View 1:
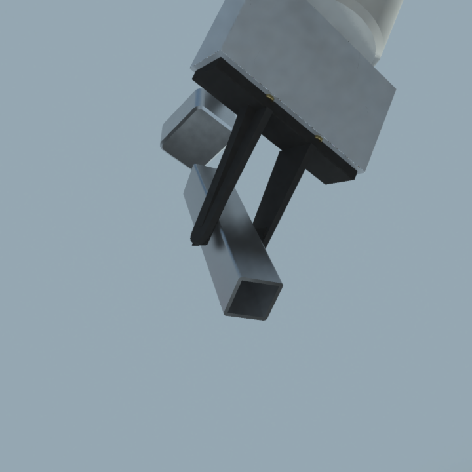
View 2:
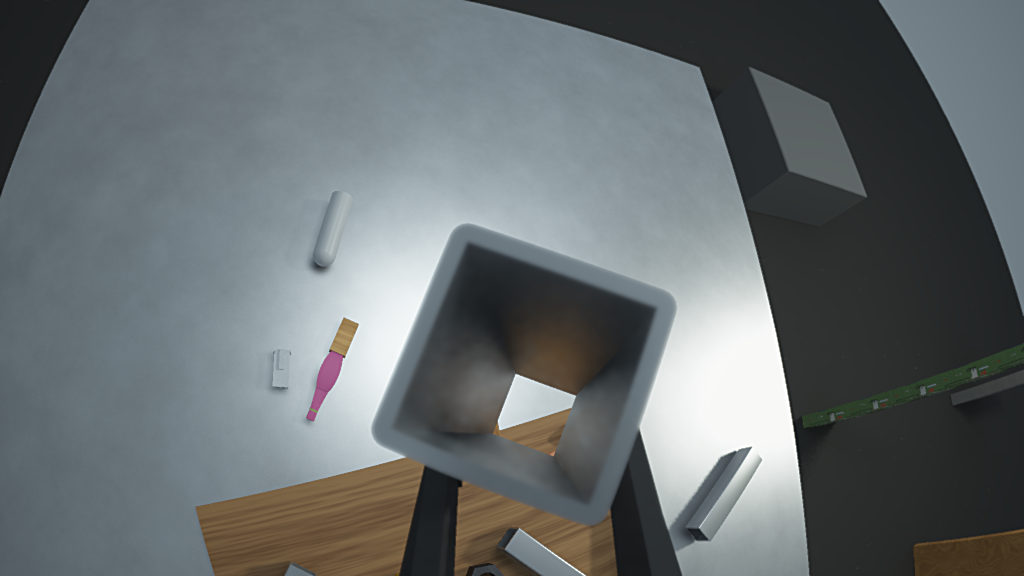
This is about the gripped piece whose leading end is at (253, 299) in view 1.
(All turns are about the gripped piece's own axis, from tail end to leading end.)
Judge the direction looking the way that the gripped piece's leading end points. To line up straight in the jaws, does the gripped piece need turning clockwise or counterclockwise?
counterclockwise
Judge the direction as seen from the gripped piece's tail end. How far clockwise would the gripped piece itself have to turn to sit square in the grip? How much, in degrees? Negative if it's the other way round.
-21
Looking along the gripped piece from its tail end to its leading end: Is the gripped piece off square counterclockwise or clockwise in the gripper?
clockwise
